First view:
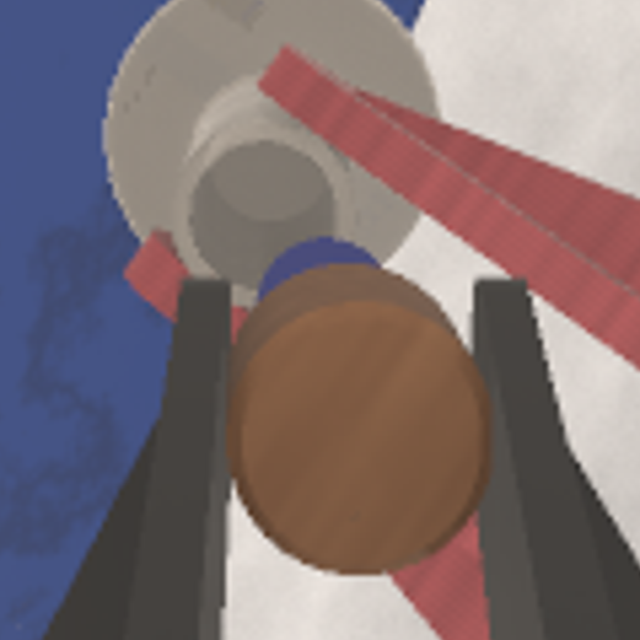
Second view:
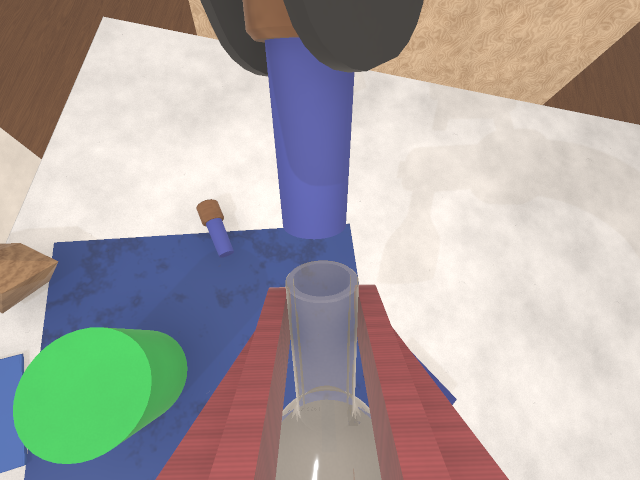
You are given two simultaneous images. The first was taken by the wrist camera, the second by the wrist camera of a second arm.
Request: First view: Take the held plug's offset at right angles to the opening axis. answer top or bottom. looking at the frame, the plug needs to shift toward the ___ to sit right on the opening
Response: top
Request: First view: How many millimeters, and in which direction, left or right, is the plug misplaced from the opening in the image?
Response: 5.5 mm, right
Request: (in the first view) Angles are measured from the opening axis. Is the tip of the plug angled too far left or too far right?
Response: Too far left
